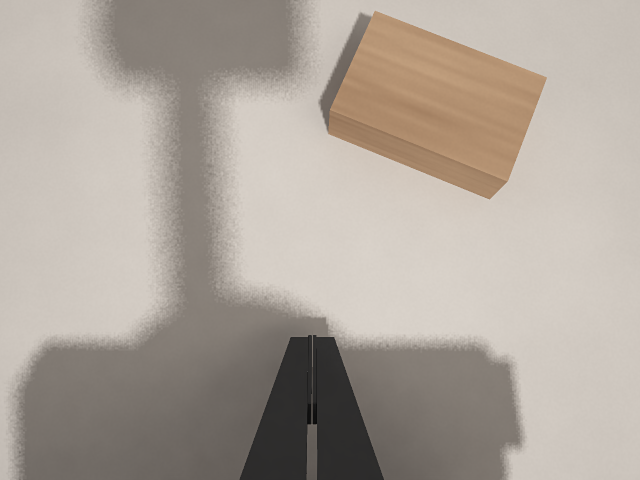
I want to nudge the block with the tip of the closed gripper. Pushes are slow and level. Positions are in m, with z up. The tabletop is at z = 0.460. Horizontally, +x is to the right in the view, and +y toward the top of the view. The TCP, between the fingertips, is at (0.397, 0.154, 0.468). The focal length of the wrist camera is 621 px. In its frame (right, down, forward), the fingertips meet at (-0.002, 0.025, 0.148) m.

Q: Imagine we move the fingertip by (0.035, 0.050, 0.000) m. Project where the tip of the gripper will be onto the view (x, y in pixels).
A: (451, 147)

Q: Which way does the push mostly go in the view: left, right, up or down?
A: up

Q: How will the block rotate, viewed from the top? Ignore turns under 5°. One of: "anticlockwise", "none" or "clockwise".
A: anticlockwise

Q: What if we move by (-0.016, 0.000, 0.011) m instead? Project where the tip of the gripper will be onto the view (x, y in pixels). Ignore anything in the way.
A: (240, 342)

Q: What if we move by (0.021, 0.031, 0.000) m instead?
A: (397, 220)

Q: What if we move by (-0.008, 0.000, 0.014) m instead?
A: (273, 342)
